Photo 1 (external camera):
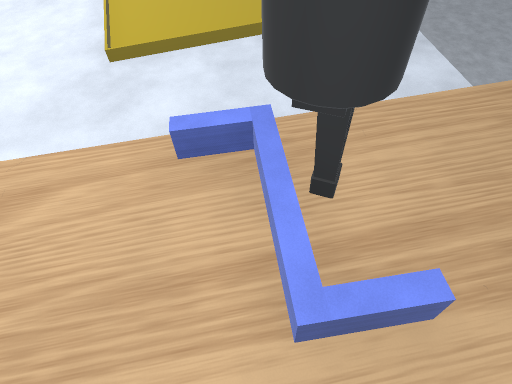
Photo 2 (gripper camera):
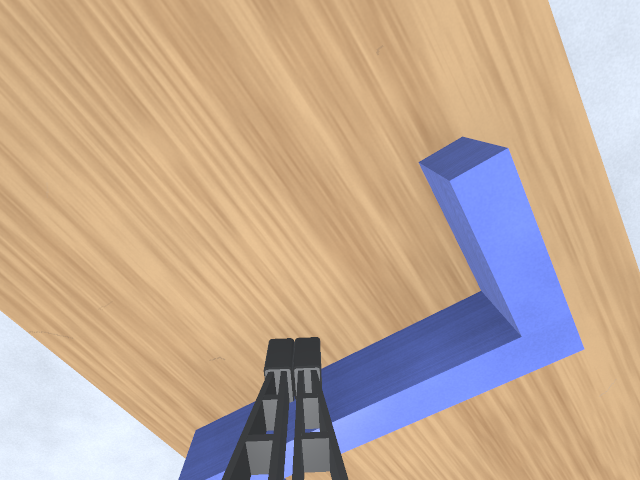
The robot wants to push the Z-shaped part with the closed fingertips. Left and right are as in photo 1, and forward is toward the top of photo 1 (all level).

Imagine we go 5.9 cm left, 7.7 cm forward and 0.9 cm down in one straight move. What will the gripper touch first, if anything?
The Z-shaped part
